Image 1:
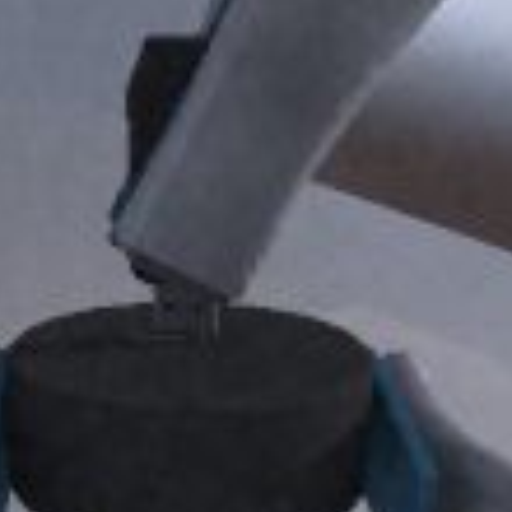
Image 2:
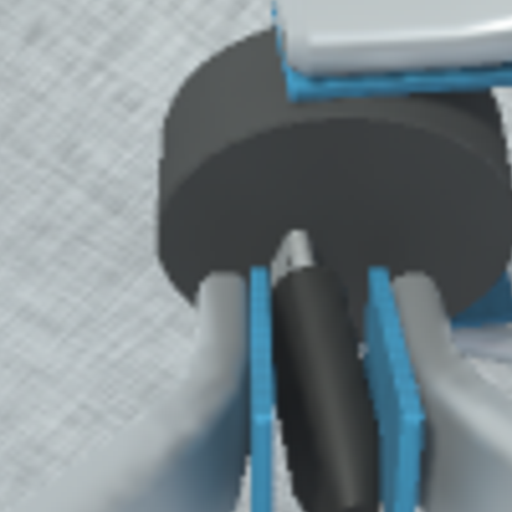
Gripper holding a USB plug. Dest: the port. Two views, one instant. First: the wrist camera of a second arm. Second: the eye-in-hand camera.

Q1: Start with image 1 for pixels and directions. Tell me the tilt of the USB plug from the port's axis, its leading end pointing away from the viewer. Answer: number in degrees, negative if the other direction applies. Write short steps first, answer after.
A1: If it were straight, the USB plug would be seen about 74° from end-on
It's seen about 65° from end-on
Its rear end leans 74 - 65 = 9° toward the viewer, so its leading end points away from the viewer
So: 9
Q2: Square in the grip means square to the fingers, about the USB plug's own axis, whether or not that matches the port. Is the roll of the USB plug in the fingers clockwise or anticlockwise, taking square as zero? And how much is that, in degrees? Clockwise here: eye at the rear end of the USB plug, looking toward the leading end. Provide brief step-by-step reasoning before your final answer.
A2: Across its leading end, its midline runs from (153, 324) to (218, 331)
Square in the fingers, that would run from (152, 329) to (218, 327)
So it's rolled about 18° clockwise
So: clockwise, 18°
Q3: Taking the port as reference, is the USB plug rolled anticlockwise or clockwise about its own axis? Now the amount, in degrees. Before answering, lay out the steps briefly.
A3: Across its leading end, its midline runs from (153, 324) to (218, 331)
Matched to the port, that would run from (152, 329) to (218, 327)
So it's rolled about 18° clockwise
So: clockwise, 18°
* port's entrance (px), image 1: (164, 337)
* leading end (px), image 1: (185, 328)
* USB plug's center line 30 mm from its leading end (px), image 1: (183, 89)
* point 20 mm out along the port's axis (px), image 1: (165, 174)
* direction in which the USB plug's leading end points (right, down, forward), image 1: [0.03, 0.93, 0.36]
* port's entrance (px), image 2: (300, 260)
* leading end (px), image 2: (288, 250)
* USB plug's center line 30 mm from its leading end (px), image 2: (338, 473)
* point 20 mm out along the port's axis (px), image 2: (305, 401)
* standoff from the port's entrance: 0.7 mm
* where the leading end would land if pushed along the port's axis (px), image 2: (288, 245)
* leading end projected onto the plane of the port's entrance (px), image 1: (185, 333)
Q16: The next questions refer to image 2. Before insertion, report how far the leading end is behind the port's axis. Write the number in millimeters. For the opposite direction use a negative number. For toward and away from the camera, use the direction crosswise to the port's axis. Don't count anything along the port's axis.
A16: -2.8
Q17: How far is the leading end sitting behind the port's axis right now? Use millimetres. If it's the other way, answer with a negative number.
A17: -2.8
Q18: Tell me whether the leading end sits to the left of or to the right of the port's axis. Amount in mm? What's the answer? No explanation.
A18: left, 1.5 mm
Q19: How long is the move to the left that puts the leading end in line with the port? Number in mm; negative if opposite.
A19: -1.5
